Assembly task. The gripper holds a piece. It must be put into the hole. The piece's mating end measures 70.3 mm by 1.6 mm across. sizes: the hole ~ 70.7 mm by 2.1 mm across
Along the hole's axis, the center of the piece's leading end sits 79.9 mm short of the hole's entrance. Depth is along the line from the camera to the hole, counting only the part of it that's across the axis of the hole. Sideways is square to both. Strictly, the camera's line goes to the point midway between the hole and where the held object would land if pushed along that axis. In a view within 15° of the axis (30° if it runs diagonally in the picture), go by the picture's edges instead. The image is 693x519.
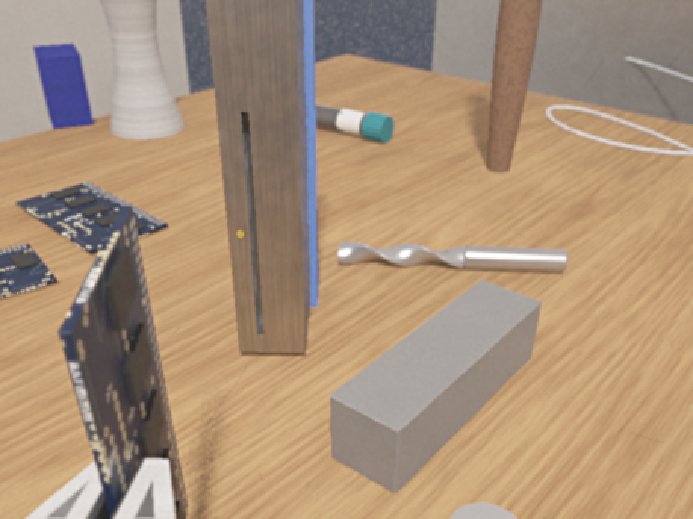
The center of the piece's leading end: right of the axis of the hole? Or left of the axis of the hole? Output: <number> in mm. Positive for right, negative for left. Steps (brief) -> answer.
Leading end at x=160, y=377, hole at x=253, y=234
Gap along the axis ≈ 79.9 mm
Pushed straight in, it lands at x=223, y=207
Its miss has a component of 36.7 px left
Scale that way ≈ 3.52 px/mm
Offset = 36.7 / 3.52 = 10.4 mm
=> -10.4
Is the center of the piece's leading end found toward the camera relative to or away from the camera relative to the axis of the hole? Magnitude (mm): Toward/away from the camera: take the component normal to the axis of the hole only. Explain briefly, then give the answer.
Leading end at x=160, y=377, hole at x=253, y=234
Gap along the axis ≈ 79.9 mm
Pushed straight in, it lands at x=223, y=207
Its miss has a component of 15.5 px toward the camera
Scale that way ≈ 3.11 px/mm
Offset = 15.5 / 3.11 = 5.0 mm
=> toward, 5.0 mm
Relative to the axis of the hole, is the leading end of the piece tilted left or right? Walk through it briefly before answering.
Leading end at x=160, y=377
20 mm back along its center line: x=141, y=449
If it were straight, that would be at x=133, y=449
The difference has a component of 7.3 px right
At about 6.14 px/mm, that's 7.3 / 6.14 = 1.2 mm
Its rear end leans asin(1.2 / 20) = 3° that way, so its leading end points left
=> left
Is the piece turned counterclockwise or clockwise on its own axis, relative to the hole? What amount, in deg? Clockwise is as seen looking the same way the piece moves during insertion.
counterclockwise, 1°
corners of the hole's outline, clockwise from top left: x=241, y=115, x=248, y=115, x=263, y=331, x=257, y=331
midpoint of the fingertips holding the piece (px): x=134, y=477
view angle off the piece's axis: 38°
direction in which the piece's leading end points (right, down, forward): [-0.07, -0.56, 0.83]
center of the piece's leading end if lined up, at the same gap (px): x=207, y=410
